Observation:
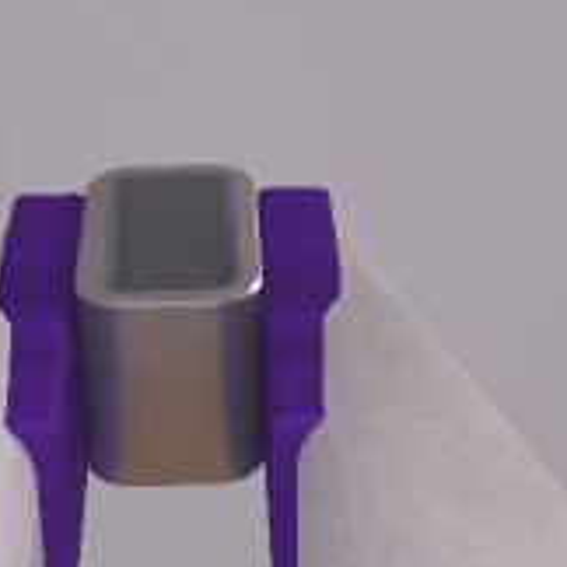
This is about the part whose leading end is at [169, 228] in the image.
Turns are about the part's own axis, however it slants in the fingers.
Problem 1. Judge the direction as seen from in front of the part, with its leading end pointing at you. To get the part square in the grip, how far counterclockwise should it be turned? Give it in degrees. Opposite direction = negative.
0
